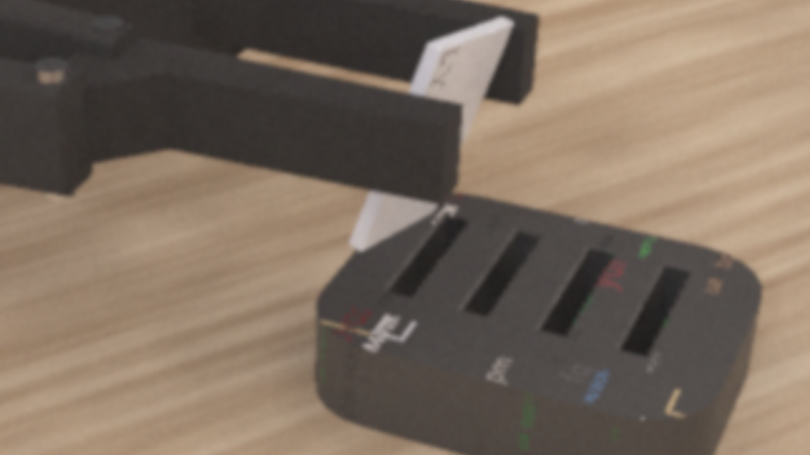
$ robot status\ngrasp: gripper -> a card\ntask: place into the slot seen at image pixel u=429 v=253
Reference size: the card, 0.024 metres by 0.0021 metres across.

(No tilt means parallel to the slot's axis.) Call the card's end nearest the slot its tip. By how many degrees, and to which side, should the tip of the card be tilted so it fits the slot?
18° to the right
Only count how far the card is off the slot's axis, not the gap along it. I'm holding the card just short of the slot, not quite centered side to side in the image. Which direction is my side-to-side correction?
Rightward.
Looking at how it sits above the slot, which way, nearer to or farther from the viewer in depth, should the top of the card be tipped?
Toward the viewer
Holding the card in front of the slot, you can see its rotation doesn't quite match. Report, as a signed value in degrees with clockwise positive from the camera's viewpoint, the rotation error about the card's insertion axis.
+7 degrees
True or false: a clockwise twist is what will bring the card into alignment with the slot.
False
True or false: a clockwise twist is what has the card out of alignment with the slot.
True
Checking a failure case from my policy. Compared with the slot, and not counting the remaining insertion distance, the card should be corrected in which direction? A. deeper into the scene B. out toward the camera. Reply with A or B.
A
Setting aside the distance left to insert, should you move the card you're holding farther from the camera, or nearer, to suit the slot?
Farther
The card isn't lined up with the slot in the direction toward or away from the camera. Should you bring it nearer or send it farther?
Farther
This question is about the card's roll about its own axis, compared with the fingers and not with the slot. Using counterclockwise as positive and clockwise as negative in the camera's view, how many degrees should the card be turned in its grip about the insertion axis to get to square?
+9°
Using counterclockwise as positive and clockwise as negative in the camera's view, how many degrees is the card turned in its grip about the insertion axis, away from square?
-9°
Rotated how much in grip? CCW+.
-9°
